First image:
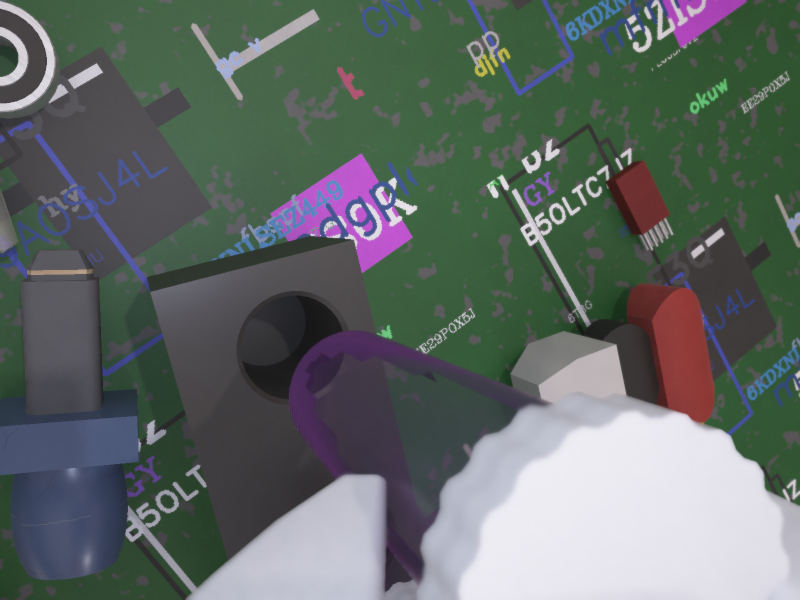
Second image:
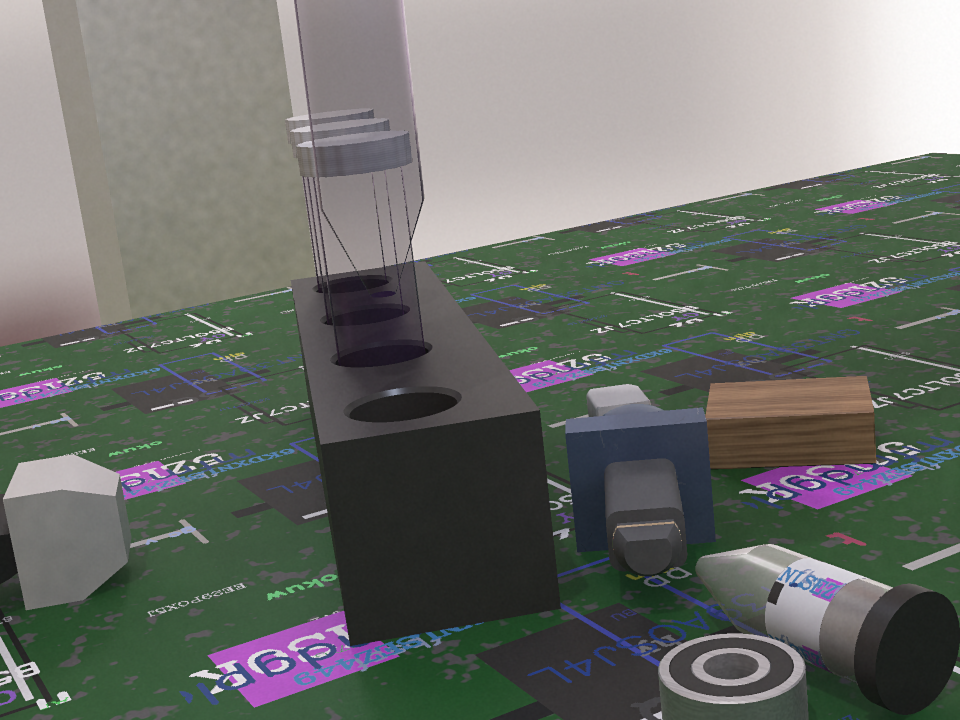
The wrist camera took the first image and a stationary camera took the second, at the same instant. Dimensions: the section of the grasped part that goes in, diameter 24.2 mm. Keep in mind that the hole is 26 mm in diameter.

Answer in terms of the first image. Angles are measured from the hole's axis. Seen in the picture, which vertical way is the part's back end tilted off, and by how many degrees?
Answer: Up, 2°

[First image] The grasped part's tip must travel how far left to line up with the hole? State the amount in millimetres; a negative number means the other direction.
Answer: 1

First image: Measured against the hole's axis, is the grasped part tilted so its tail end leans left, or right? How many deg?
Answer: 1° left

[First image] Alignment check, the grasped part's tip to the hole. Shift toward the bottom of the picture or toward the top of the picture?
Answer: Up

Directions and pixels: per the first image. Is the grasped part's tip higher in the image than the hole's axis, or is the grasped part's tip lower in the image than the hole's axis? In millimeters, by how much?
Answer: 2 mm lower
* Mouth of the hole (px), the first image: (295, 348)
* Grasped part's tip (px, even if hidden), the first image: (327, 375)
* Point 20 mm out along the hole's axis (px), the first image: (313, 363)
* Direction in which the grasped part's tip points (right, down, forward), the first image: [-0.32, -0.07, 0.95]
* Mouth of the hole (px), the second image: (402, 403)
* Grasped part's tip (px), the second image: (383, 294)
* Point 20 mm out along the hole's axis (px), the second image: (392, 322)
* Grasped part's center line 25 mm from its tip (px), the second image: (370, 189)
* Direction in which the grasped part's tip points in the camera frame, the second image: [0.09, 0.96, 0.27]
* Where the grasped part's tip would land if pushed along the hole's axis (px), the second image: (397, 402)
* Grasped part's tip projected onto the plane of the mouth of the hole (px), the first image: (301, 354)
